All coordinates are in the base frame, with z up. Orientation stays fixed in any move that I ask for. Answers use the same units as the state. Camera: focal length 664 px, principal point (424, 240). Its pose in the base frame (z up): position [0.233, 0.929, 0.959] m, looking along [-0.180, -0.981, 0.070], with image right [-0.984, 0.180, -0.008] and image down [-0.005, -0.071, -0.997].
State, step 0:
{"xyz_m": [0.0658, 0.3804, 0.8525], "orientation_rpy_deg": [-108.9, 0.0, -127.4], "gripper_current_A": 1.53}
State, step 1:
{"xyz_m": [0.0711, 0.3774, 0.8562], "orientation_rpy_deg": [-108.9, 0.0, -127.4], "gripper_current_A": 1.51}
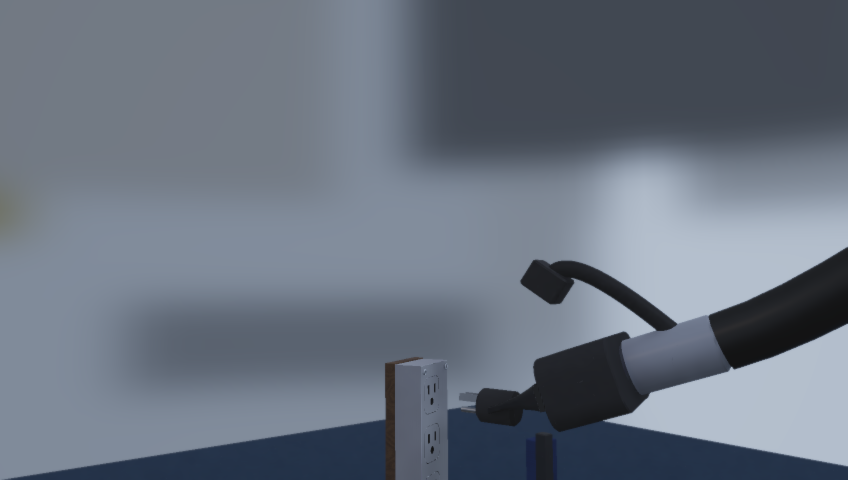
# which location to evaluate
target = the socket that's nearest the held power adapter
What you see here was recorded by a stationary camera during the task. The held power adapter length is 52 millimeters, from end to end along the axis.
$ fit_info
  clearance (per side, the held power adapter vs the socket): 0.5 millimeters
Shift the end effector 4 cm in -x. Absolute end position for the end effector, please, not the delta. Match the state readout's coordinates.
[0.0311, 0.3774, 0.8562]
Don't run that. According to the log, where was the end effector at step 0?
[0.0658, 0.3804, 0.8525]
